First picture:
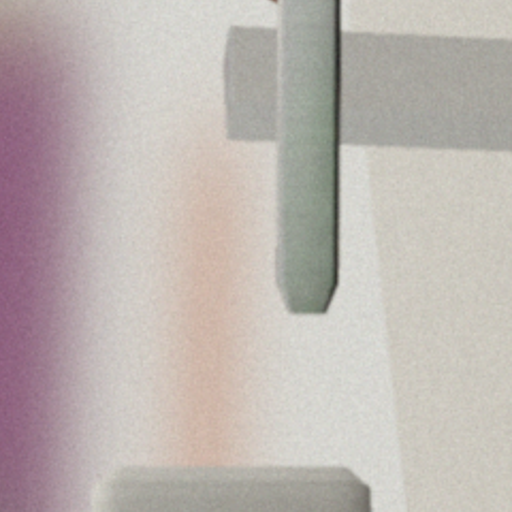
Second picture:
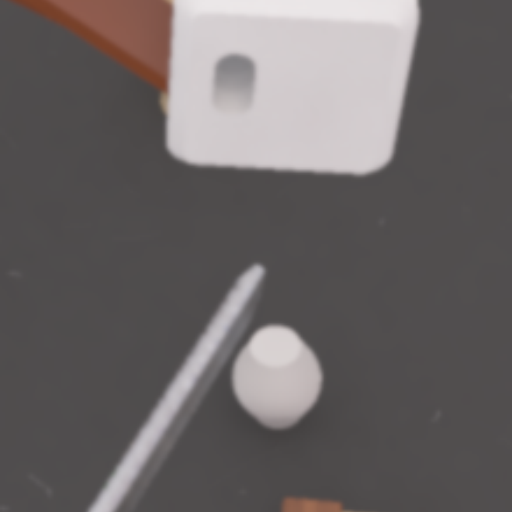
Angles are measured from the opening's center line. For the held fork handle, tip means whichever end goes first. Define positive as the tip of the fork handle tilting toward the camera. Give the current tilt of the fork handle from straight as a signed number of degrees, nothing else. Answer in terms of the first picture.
-25
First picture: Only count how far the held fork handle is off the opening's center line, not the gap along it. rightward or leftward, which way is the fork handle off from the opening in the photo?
rightward
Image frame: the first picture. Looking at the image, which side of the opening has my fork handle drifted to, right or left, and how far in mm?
Right, 11 mm
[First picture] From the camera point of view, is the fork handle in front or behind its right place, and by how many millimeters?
Behind, 4 mm
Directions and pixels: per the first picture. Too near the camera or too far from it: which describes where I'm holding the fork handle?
Too far from it.
